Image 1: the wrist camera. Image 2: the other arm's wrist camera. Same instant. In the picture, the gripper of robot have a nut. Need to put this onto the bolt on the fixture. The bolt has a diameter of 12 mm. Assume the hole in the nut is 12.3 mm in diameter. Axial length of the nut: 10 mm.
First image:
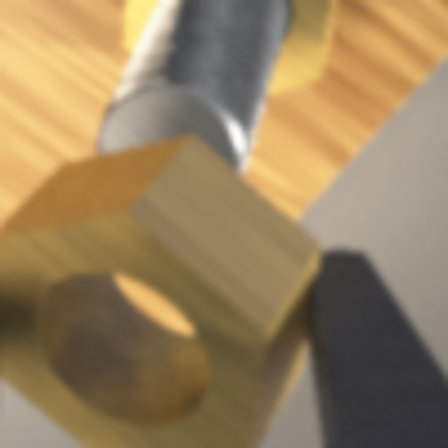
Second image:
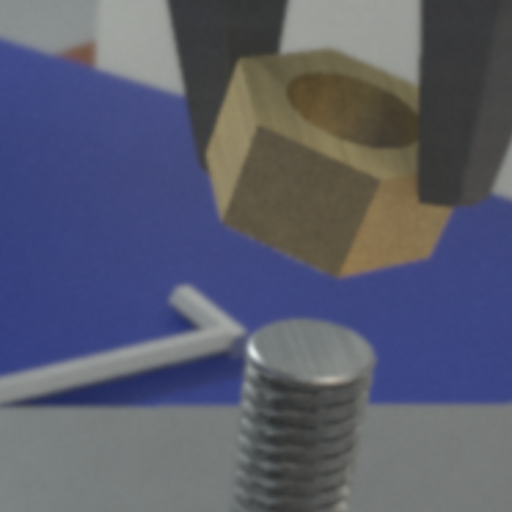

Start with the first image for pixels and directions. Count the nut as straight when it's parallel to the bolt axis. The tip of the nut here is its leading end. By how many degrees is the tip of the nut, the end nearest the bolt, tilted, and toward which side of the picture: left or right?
12.1° to the right

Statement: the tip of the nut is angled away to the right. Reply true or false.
true

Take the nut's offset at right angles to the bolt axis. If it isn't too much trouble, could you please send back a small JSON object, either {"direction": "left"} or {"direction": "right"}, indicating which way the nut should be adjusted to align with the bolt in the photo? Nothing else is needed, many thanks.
{"direction": "left"}

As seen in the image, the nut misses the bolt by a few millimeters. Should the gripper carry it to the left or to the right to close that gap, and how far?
To the left, 3.8 mm

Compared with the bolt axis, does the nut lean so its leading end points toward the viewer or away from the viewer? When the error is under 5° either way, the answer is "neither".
Toward

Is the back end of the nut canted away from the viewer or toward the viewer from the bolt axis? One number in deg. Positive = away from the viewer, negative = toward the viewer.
7.6
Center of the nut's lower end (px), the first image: (185, 265)
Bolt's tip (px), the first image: (169, 155)
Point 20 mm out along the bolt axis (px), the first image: (111, 300)
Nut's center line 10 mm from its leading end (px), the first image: (121, 350)
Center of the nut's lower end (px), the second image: (314, 207)
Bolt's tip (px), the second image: (311, 347)
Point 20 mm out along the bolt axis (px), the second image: (341, 144)
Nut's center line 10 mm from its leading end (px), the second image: (354, 111)
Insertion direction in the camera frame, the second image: [-0.01, 0.84, 0.55]
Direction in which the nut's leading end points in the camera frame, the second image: [-0.20, 0.73, 0.66]
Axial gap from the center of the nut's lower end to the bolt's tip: 12.4 mm
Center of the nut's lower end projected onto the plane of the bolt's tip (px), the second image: (297, 327)
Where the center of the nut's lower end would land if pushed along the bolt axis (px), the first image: (213, 178)

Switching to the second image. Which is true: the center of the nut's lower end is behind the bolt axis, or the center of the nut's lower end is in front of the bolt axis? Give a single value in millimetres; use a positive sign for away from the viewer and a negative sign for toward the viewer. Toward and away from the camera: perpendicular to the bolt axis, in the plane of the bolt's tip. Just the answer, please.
3.5

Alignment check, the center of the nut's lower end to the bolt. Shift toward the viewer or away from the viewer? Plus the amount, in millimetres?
3.5 mm toward

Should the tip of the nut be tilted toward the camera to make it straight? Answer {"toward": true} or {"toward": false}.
{"toward": true}

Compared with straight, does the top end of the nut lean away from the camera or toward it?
toward
